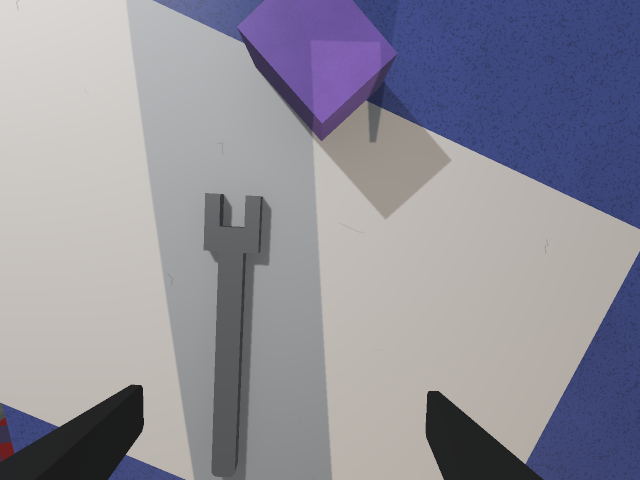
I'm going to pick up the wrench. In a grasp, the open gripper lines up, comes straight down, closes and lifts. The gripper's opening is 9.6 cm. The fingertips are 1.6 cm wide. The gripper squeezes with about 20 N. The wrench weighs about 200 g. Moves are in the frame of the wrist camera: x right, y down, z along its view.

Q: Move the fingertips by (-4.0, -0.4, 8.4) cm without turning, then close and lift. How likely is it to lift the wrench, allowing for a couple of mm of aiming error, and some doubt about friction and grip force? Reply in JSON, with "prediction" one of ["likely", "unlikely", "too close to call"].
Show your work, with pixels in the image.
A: Open fingertips: (142, 333) and (312, 337)
Their height above the table: 2.3 cm
Way in: clear.
Between the pads: nothing. They close 1.4 cm short of it.
Answer: {"prediction": "unlikely"}
